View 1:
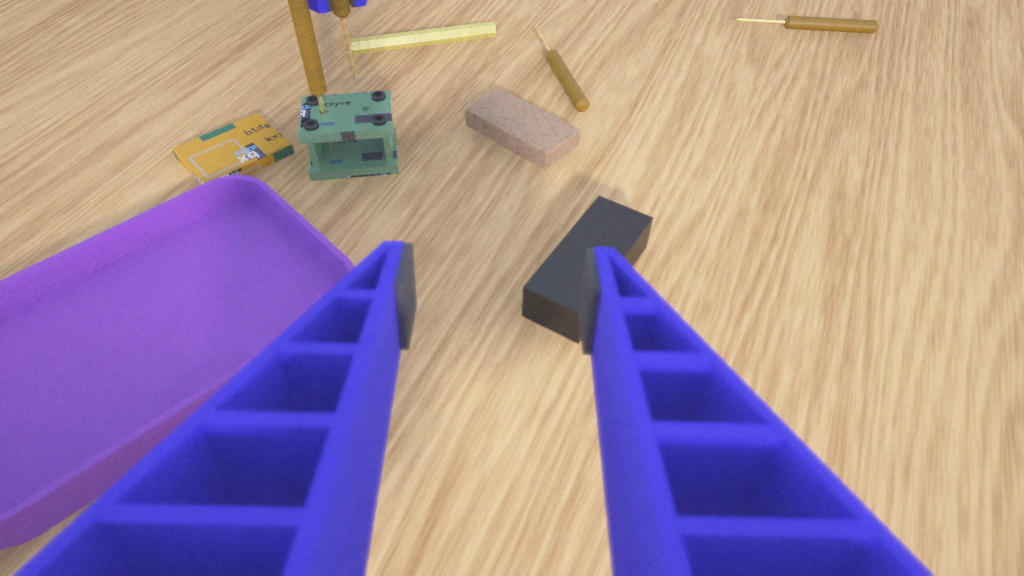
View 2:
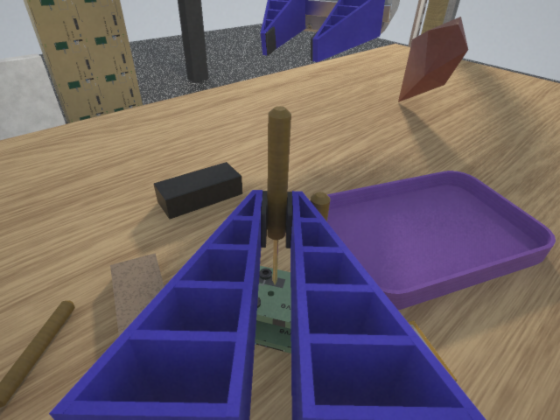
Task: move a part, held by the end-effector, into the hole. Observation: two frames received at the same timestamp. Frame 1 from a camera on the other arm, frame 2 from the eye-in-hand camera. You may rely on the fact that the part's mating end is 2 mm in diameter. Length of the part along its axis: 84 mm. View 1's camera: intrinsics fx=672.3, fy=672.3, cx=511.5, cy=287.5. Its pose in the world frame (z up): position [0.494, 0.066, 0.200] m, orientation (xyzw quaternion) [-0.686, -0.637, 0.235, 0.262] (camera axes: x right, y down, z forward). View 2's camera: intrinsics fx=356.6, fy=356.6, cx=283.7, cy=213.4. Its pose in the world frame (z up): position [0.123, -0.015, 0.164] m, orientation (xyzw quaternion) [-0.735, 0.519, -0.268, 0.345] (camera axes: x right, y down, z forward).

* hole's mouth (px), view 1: (365, 108)
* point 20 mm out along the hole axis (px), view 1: (358, 68)
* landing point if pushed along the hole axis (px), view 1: (358, 104)
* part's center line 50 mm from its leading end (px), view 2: (277, 196)
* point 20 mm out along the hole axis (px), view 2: (271, 265)
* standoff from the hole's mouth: 0.0120 m
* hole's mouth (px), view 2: (270, 293)

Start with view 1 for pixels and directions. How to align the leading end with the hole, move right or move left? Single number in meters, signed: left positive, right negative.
-0.0024

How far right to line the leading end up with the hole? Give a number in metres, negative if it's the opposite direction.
0.0024
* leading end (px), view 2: (274, 284)
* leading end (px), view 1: (354, 80)
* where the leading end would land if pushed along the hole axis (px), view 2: (274, 301)

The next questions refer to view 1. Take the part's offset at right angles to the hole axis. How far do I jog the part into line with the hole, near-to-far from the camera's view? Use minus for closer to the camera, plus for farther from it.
-4.3 mm

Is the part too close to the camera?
No.

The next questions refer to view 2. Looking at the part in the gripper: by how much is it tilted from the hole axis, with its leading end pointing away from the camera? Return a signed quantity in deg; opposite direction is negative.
0
